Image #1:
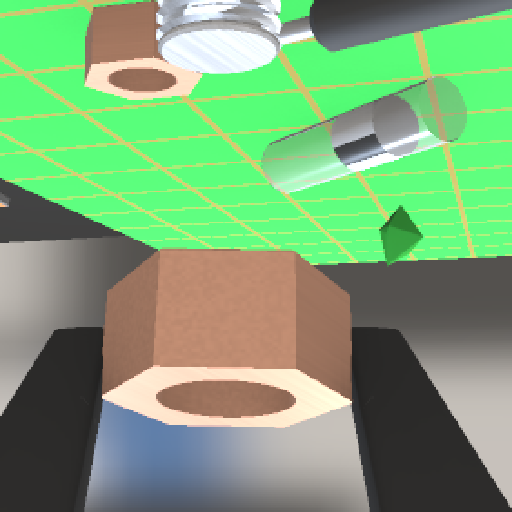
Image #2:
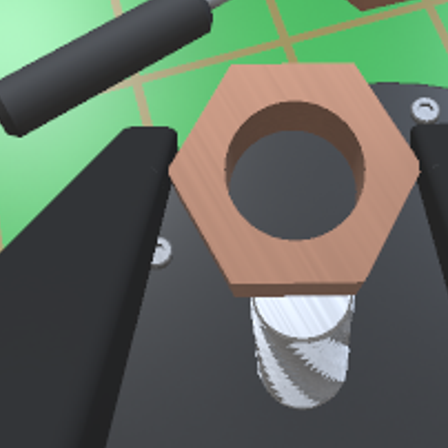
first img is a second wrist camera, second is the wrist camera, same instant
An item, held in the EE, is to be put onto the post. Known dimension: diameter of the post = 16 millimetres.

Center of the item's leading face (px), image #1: (228, 291)
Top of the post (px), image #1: (218, 52)
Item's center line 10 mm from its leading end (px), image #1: (226, 370)
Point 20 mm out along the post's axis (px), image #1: (218, 208)
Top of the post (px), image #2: (302, 289)
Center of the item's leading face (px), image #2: (292, 192)
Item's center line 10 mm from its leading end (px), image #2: (294, 175)
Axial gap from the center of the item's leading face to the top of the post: 0.0300 m
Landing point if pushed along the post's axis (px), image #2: (294, 281)
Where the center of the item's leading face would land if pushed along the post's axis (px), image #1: (228, 56)
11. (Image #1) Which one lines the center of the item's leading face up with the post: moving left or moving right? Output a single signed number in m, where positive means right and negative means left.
-0.0012
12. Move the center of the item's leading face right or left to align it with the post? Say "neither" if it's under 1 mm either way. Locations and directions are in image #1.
Left
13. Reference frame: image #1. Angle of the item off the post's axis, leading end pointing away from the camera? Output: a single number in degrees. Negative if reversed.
+14
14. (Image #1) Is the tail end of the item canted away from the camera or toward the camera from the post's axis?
Toward
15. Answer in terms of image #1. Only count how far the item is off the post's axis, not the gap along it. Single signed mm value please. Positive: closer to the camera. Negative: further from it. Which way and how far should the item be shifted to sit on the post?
1.3
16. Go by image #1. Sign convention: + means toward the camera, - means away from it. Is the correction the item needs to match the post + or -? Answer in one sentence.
The correction is +.
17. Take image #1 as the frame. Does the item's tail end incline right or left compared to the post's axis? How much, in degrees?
Left, 1 degree
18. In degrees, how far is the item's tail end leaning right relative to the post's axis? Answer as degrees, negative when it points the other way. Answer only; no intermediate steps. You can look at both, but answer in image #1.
-1
